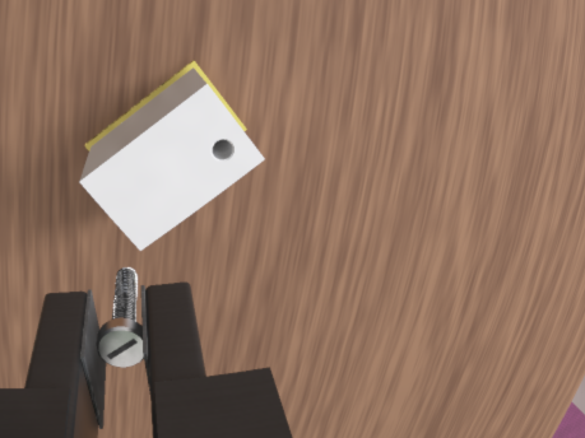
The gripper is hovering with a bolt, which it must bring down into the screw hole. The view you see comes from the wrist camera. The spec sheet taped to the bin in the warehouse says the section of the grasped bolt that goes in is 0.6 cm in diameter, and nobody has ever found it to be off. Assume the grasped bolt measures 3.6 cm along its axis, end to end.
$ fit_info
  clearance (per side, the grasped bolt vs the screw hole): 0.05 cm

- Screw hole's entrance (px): (222, 150)
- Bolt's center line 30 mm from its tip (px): (123, 333)
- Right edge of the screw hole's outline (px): (232, 148)
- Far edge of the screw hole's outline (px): (224, 160)
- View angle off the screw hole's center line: 18°
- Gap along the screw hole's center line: 36.8 mm
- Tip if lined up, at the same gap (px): (243, 187)
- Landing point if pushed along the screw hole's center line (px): (129, 224)

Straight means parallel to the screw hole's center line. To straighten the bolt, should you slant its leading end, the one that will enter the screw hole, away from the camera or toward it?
toward

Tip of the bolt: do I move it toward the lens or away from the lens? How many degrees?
Toward the lens, 2°

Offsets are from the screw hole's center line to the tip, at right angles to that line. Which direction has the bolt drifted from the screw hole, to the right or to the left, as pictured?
It has drifted to the left.

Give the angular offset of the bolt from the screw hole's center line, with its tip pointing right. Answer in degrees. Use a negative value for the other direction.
0

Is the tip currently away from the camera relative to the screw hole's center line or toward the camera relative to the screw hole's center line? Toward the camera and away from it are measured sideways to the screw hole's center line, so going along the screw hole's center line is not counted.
Away
